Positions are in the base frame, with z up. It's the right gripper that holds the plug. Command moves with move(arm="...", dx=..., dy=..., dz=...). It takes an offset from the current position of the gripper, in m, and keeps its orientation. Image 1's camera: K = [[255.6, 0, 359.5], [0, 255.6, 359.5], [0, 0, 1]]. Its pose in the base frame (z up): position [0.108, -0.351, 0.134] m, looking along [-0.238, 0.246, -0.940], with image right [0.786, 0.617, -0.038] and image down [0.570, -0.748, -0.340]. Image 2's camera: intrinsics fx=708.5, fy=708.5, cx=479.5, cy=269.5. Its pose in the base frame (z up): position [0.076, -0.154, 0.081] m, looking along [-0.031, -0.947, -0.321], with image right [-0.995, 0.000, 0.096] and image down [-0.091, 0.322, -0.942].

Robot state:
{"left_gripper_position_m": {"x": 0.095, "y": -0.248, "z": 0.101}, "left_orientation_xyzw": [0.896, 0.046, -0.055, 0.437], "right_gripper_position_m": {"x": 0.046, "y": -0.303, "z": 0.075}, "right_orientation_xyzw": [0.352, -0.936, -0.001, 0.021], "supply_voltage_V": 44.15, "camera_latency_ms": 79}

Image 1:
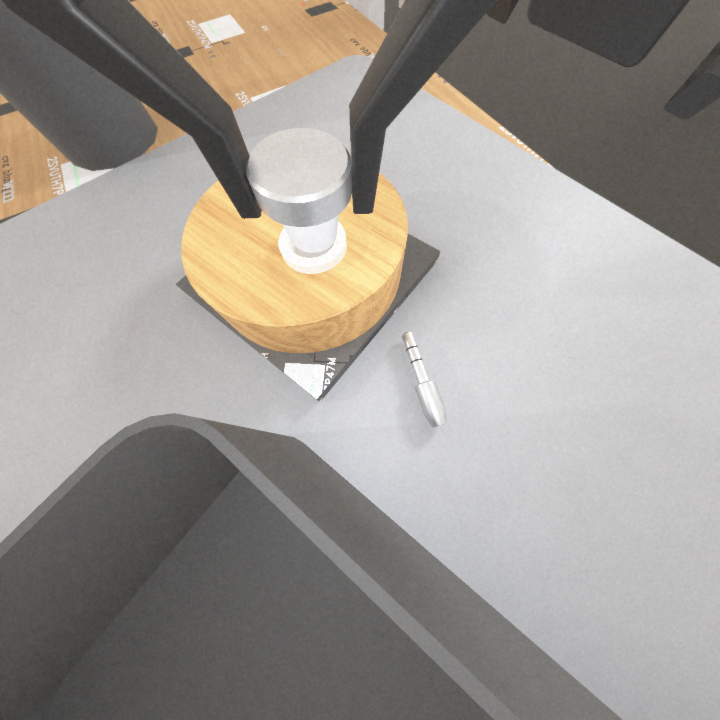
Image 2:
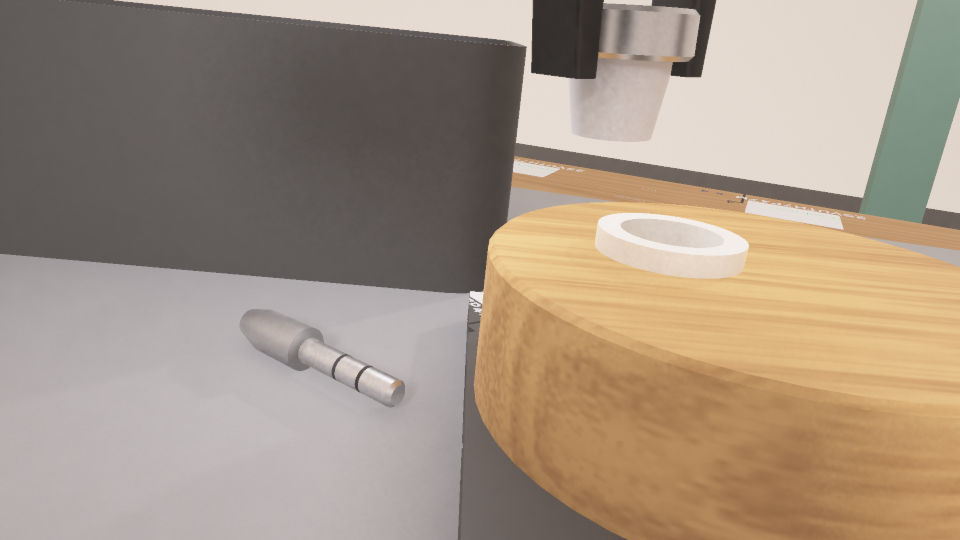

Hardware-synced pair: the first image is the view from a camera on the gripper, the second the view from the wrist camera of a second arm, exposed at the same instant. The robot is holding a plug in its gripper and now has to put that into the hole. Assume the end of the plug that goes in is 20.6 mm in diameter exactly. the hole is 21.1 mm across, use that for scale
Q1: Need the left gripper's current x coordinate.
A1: 0.095 m
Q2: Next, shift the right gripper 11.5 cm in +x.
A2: move(arm="right", dx=0.115, dy=0.000, dz=0.000)
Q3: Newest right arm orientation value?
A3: [0.352, -0.936, -0.001, 0.021]
